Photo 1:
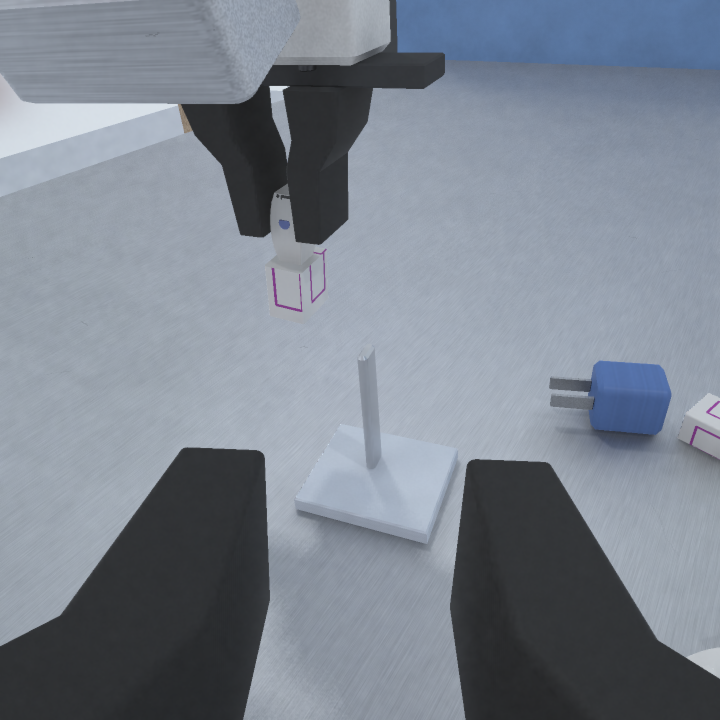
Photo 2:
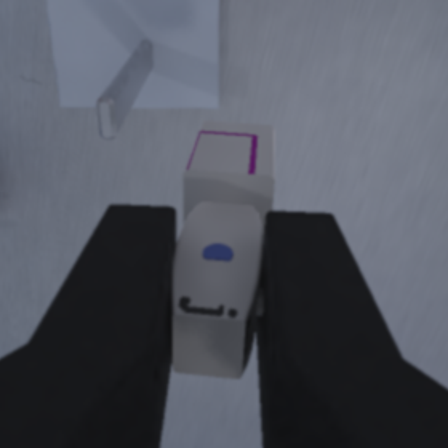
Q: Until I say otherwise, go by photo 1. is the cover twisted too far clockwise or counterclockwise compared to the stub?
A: clockwise
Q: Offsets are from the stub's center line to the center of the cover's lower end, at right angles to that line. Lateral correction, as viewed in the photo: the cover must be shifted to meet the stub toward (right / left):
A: Right
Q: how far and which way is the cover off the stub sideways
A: 22.3 mm left
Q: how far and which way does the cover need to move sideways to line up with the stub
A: 22.3 mm right
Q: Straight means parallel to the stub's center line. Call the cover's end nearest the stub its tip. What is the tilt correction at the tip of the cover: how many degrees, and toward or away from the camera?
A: 2° toward the camera
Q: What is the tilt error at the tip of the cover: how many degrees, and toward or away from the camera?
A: 2° away from the camera
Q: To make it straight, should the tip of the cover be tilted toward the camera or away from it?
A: The tip should be tilted 2° toward the camera.
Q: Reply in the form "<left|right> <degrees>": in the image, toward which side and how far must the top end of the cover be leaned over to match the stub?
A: left 4
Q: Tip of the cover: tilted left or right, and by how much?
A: Left by 4°
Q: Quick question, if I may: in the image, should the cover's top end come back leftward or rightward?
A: It should come back 4° leftward.
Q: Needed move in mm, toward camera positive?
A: 18.5 mm
